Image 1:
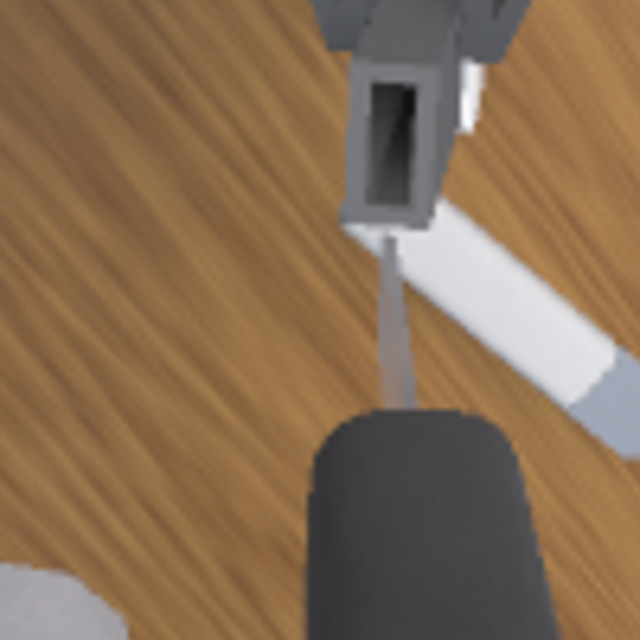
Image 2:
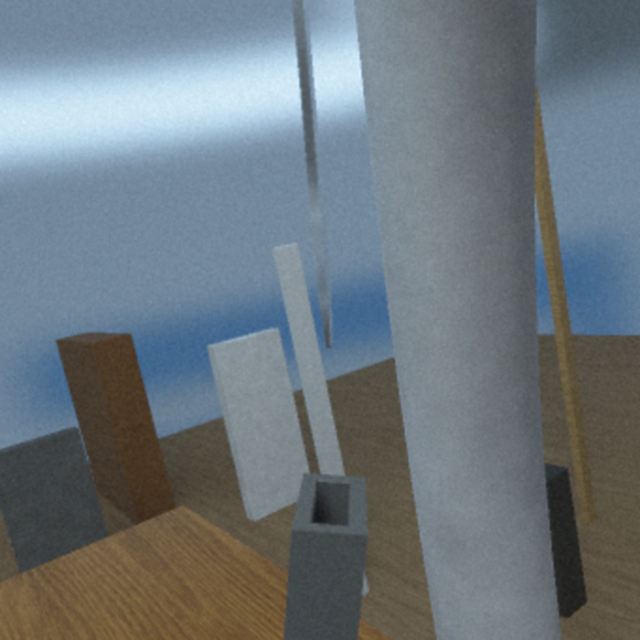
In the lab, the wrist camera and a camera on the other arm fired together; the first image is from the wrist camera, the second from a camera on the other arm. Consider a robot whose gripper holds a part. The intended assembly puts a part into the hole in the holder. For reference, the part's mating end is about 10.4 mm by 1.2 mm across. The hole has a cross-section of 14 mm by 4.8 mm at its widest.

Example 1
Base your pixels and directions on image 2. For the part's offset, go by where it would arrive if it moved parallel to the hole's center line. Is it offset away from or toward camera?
Away
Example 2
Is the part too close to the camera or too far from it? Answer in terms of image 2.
Too far
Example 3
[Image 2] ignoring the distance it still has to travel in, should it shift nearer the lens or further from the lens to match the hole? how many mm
nearer the lens, 4.4 mm
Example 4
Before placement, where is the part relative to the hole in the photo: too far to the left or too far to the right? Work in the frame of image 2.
It's too far to the left.
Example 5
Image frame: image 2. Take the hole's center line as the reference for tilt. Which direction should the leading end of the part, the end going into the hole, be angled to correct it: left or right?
left
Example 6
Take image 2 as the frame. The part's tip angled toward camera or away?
away
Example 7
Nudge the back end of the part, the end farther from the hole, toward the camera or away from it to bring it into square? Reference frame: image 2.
Away from it
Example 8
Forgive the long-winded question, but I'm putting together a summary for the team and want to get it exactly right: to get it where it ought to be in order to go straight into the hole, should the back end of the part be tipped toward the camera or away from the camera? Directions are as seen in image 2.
Away
